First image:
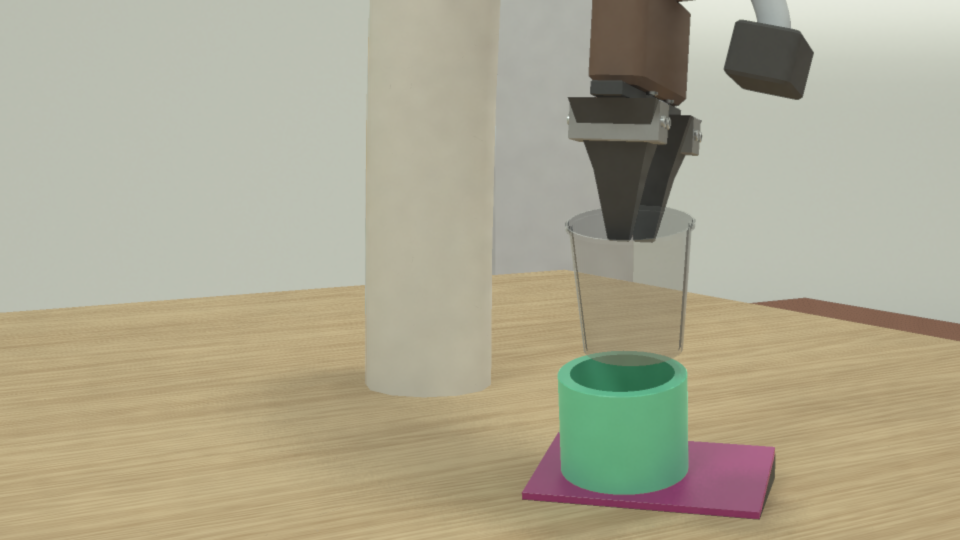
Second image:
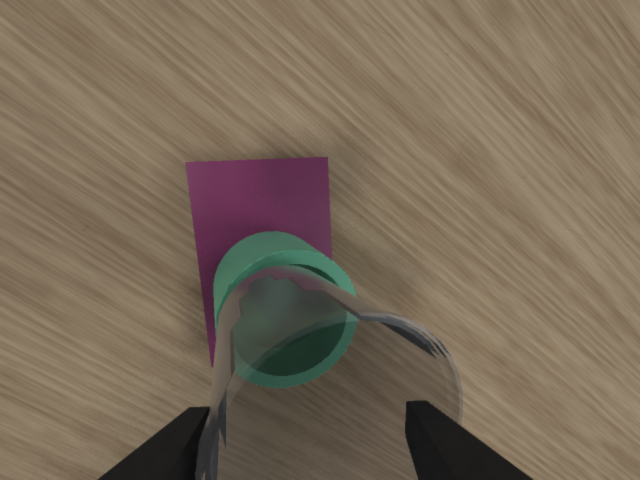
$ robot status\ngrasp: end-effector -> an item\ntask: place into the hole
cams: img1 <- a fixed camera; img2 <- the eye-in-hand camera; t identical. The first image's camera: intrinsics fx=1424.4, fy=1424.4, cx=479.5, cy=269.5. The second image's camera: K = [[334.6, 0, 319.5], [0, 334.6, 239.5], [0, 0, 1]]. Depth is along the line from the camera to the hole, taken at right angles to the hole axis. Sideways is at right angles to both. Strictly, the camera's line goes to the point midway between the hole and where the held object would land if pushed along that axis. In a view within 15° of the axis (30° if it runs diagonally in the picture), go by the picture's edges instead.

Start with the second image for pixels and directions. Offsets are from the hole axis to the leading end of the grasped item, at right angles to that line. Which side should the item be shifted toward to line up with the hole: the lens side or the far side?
the far side
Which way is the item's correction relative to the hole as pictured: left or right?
Right
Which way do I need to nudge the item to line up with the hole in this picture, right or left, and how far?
Right, 4.0 mm
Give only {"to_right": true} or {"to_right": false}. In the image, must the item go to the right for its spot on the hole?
{"to_right": true}
